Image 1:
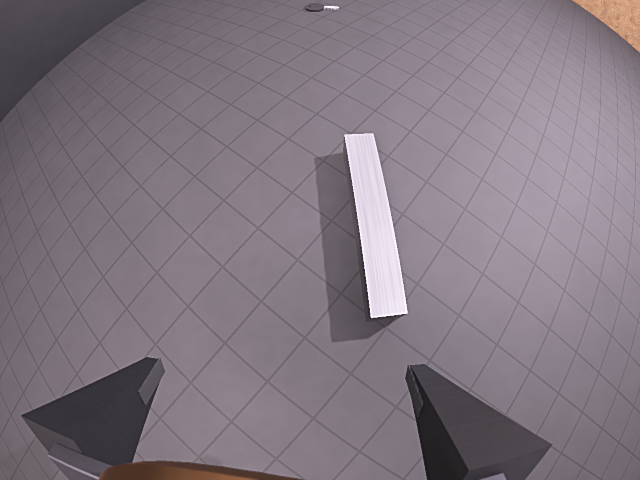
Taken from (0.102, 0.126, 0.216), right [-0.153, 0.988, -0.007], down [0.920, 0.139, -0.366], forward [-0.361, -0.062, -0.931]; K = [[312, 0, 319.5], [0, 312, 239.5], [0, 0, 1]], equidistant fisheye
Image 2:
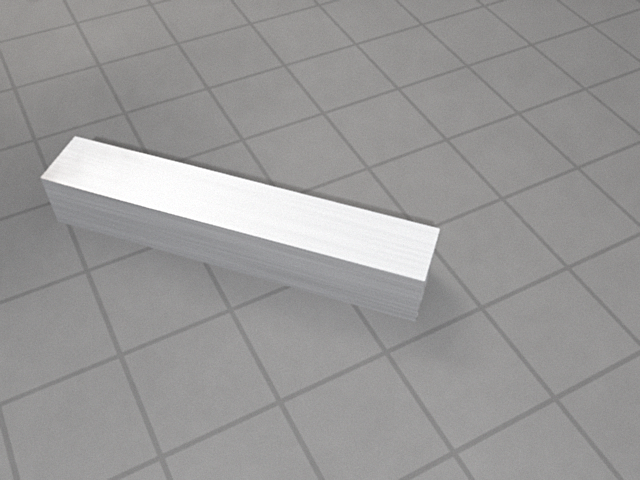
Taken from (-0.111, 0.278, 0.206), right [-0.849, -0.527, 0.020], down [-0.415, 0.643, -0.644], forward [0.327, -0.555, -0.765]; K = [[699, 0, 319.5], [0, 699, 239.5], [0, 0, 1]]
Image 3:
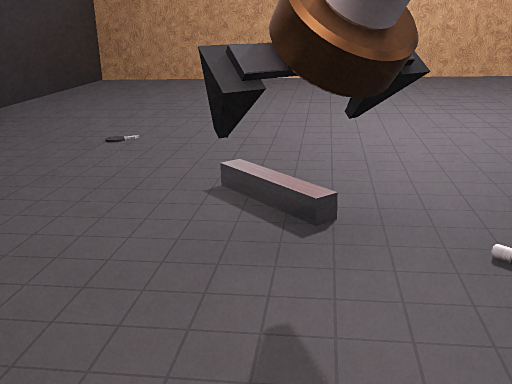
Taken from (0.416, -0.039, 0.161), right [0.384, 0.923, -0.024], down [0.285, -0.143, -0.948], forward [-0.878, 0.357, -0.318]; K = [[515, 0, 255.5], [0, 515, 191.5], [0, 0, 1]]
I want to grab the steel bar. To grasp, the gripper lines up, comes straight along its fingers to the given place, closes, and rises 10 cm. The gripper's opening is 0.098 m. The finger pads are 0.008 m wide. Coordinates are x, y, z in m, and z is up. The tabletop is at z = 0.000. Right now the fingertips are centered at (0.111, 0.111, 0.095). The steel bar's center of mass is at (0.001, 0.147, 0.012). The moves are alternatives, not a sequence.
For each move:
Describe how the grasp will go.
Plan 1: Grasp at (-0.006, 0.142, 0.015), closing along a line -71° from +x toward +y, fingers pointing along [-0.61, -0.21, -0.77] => It's held firmly, and lifts cleanly.
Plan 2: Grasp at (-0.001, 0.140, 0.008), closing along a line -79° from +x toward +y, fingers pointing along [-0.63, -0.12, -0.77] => It's held firmly, and lifts cleanly.
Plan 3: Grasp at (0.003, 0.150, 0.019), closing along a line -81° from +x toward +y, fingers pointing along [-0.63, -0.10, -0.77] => It's held firmly, and lifts cleanly.
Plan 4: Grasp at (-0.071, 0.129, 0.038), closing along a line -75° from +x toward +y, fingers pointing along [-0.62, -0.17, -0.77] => The fingers miss it, and close on air.
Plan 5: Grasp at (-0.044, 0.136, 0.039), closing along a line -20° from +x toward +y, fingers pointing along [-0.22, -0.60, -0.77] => The fingers miss it, and close on air.
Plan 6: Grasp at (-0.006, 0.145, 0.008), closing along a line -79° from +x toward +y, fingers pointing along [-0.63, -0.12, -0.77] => It's held firmly, and lifts cleanly.
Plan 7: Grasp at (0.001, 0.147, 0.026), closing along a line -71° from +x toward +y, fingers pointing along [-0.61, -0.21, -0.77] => It slips out as the fingers close.
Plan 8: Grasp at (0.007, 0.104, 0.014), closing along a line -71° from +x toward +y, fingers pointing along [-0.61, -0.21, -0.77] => A finger hits the steel bar on the way in.
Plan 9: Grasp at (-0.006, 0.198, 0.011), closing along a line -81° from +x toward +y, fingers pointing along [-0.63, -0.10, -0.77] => A finger hits the steel bar on the way in.
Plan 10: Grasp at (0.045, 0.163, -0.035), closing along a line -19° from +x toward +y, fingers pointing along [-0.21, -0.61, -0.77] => A finger hits the table on the way in.
